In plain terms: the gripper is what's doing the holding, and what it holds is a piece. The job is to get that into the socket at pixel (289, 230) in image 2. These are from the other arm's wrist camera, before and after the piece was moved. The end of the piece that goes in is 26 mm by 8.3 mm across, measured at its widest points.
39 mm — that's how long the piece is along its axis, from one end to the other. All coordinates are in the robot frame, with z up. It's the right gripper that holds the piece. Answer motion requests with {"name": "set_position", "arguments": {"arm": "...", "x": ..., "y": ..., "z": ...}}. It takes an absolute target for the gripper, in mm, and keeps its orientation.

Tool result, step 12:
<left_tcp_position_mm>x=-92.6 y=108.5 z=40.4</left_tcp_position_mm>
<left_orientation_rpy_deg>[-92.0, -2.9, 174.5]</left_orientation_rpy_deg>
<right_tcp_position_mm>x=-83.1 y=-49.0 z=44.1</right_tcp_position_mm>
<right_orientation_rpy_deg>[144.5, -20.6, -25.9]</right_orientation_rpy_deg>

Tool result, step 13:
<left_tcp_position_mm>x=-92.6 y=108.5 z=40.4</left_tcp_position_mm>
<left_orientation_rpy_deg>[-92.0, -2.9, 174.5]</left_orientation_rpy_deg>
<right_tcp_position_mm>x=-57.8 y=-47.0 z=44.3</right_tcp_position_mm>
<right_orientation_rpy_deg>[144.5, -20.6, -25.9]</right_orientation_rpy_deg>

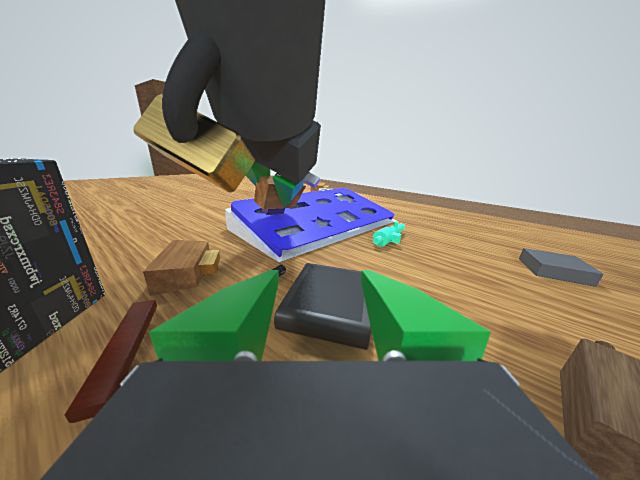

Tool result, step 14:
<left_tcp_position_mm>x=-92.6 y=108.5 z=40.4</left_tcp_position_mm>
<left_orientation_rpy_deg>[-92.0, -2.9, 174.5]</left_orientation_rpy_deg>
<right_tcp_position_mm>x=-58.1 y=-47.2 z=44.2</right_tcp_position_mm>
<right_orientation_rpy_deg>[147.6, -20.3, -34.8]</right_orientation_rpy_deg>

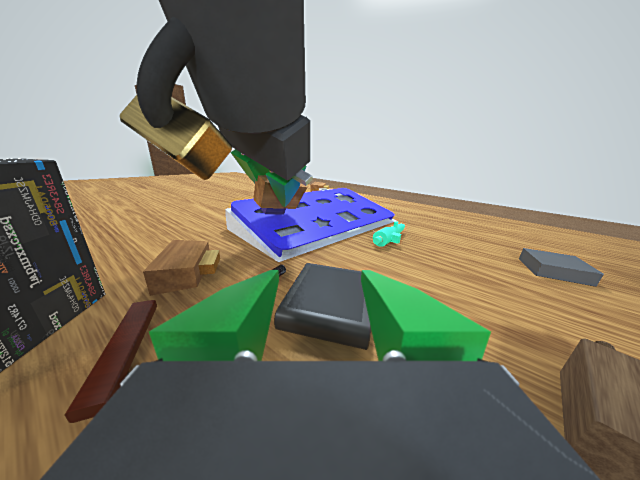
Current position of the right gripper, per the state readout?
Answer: x=-58.1 y=-47.2 z=44.2

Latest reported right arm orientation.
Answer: [147.6, -20.3, -34.8]

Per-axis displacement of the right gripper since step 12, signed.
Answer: x=25.0 y=1.8 z=0.1
